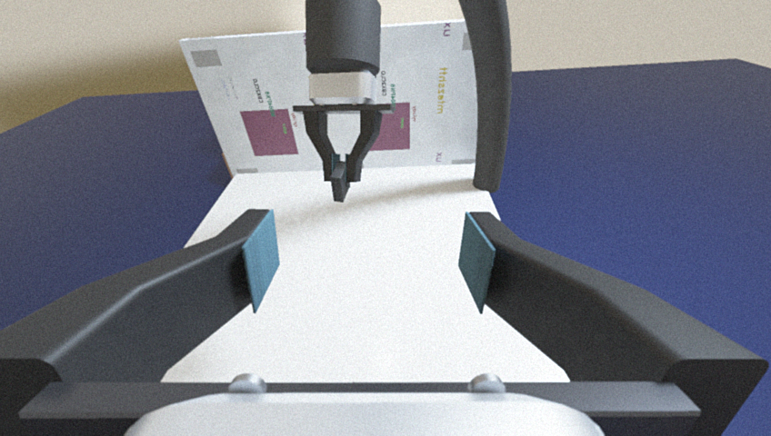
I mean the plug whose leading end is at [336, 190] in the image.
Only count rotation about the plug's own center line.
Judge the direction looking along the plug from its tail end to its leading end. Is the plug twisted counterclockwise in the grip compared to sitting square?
Yes
